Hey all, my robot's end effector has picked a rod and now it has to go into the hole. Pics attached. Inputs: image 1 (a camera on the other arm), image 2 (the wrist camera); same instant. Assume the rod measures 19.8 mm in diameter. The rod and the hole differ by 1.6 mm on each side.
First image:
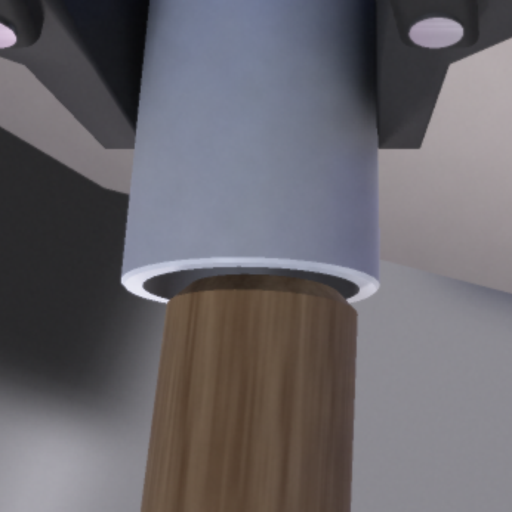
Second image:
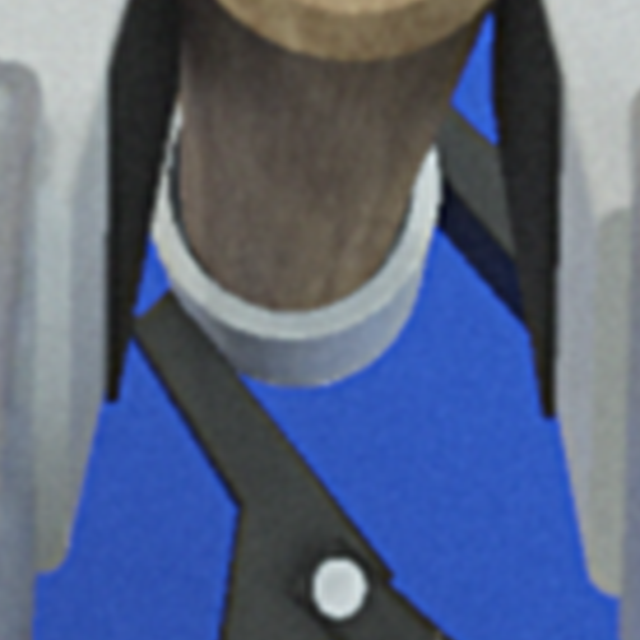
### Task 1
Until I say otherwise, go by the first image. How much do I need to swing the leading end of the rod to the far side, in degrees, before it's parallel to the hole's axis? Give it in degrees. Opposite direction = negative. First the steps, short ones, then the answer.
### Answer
Leading end at (264, 292)
10 mm back along its center line: (257, 389)
If it were straight, that would be at (261, 390)
The difference has a component of 0.2 px to the near side
At about 0.76 px/mm, that's 0.2 / 0.76 = 0.3 mm
Its rear end leans asin(0.3 / 10) = 2° that way, so its leading end points to the far side
Final answer: -2
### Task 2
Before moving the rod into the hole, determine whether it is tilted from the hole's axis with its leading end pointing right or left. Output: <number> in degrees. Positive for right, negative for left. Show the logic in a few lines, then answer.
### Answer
Leading end at (264, 292)
10 mm back along its center line: (257, 389)
If it were straight, that would be at (261, 390)
The difference has a component of 4.1 px left
At about 9.96 px/mm, that's 4.1 / 9.96 = 0.4 mm
Its rear end leans asin(0.4 / 10) = 2° that way, so its leading end points right
Final answer: 2
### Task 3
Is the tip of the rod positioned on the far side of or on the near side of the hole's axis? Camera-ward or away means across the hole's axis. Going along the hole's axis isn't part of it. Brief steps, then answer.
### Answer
Leading end at (264, 292), hole at (253, 290)
Gap along the axis ≈ 0.5 mm
Pushed straight in, it lands at (265, 287)
Its miss has a component of 3.1 px to the near side
Scale that way ≈ 1.81 px/mm
Offset = 3.1 / 1.81 = 1.7 mm
Final answer: Near side
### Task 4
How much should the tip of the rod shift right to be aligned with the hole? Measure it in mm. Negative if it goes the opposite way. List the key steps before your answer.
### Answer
Leading end at (264, 292), hole at (253, 290)
Gap along the axis ≈ 0.5 mm
Pushed straight in, it lands at (265, 287)
Its miss has a component of 12.0 px right
Scale that way ≈ 9.44 px/mm
Offset = 12.0 / 9.44 = 1.3 mm
Final answer: -1.3
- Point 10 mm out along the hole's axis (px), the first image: (248, 385)
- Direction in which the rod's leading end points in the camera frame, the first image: [0.03, -0.92, 0.38]
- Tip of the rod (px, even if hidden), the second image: (289, 202)
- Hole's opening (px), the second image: (290, 179)
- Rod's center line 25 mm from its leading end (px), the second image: (300, 143)
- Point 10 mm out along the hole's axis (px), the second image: (289, 156)
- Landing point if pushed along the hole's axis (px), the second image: (289, 203)
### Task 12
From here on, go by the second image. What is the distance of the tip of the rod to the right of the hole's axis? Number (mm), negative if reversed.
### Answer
-0.1
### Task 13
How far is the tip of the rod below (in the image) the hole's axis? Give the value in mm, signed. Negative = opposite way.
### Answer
2.1
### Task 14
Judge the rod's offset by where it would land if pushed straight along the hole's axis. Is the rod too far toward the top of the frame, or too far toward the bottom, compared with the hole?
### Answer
Too far toward the bottom
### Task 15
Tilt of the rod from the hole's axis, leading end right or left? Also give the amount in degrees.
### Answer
3° left
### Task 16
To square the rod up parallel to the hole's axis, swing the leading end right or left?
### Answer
Right
